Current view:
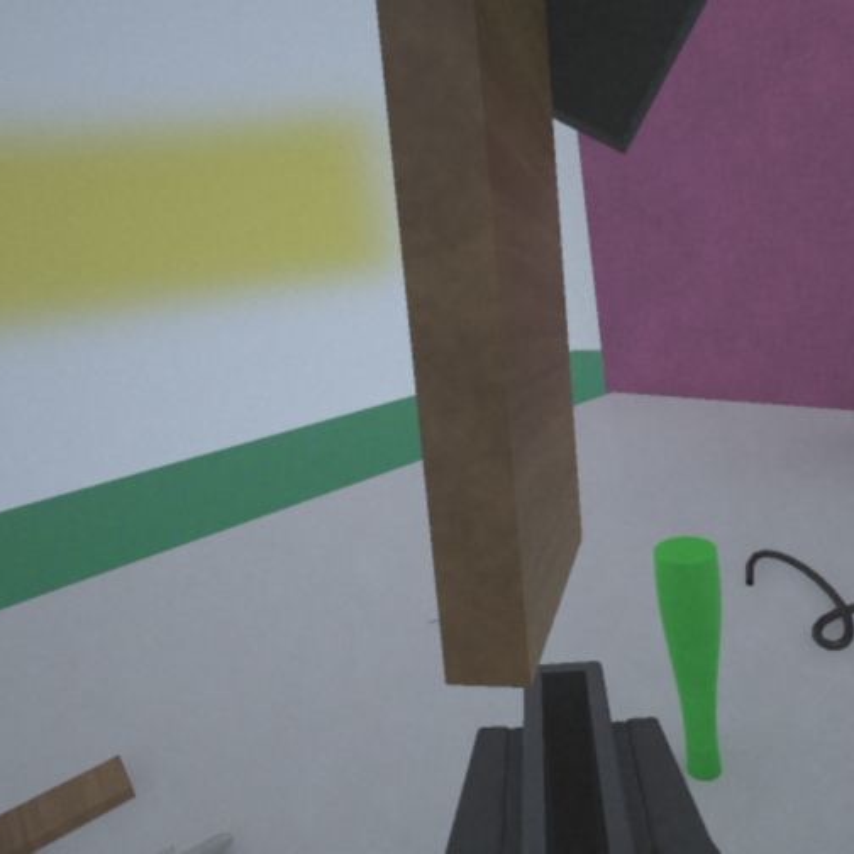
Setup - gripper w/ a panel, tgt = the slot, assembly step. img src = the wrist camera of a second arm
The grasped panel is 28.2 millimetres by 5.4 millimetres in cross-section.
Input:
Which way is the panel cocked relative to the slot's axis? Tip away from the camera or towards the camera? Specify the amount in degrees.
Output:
towards, 7°
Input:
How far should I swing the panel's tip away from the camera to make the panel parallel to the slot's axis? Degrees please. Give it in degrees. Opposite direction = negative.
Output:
7
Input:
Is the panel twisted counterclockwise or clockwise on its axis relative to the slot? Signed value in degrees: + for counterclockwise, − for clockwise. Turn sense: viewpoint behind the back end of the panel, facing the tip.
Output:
-10
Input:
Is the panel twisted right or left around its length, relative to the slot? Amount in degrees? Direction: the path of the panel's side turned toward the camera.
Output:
left, 10°
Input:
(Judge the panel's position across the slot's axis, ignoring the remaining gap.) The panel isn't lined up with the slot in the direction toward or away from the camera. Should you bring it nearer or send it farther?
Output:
Farther
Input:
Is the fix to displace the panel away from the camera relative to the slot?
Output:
Yes
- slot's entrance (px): (569, 750)
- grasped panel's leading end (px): (530, 596)
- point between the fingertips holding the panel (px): (486, 23)
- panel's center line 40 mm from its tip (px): (487, 73)
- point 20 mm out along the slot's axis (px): (556, 589)
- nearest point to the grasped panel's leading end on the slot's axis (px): (551, 524)
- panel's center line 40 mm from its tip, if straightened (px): (481, 50)
